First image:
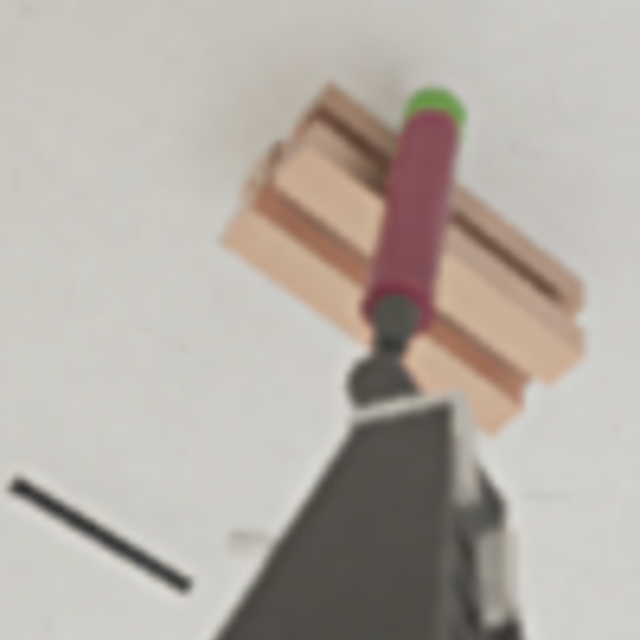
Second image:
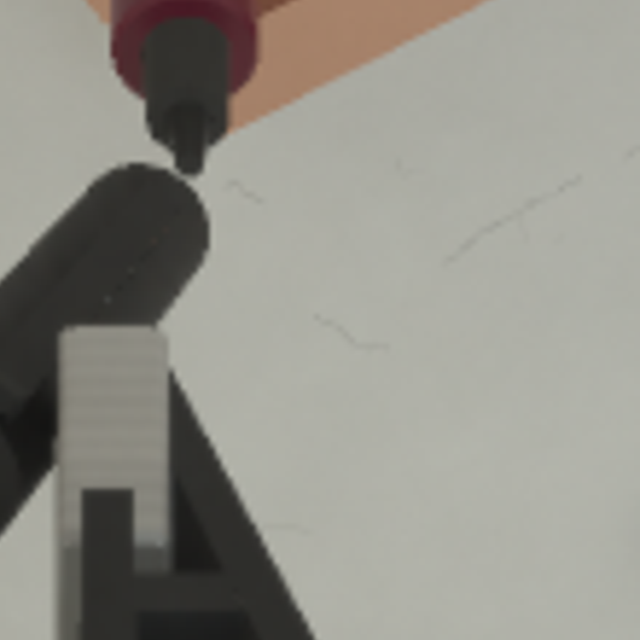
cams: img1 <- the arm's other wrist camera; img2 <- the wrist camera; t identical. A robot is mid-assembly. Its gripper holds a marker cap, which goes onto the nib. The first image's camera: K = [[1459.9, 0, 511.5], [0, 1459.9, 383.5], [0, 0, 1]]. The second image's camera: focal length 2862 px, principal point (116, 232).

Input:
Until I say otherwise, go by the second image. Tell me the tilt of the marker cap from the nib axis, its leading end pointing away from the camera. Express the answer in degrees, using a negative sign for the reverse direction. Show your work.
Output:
Leading end at (143, 228)
30 mm back along its center line: (42, 349)
If it were straight, that would be at (147, 493)
The difference has a component of 118.3 px towards the camera
At about 10.82 px/mm, that's 118.3 / 10.82 = 10.9 mm
Its back end leans asin(10.9 / 30) = 21° that way, so its leading end points away from the camera
Answer: +21
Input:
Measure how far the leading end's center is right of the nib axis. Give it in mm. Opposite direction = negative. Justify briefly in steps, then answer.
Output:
Leading end at (143, 228), nib at (189, 166)
Gap along the axis ≈ 9.8 mm
Pushed straight on, it lands at (143, 153)
Its miss has a component of 46.2 px left
Scale that way ≈ 12.38 px/mm
Offset = 46.2 / 12.38 = 3.7 mm
Answer: -3.7
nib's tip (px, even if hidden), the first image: (385, 368)
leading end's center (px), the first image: (378, 384)
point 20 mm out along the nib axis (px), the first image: (370, 446)
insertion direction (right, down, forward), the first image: [0.04, -0.59, 0.81]
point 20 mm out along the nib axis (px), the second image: (194, 325)
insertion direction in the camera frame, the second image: [0.00, -0.62, 0.79]
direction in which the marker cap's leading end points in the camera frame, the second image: [0.24, -0.28, 0.93]
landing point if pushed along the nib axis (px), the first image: (385, 348)
